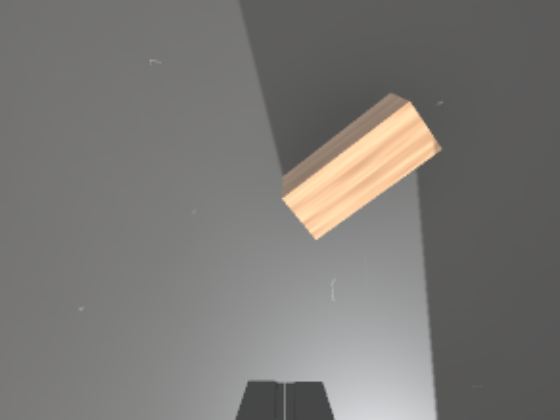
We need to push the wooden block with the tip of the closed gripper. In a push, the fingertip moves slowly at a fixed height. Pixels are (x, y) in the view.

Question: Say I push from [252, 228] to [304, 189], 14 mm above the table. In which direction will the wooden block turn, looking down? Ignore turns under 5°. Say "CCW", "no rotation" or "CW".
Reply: no rotation
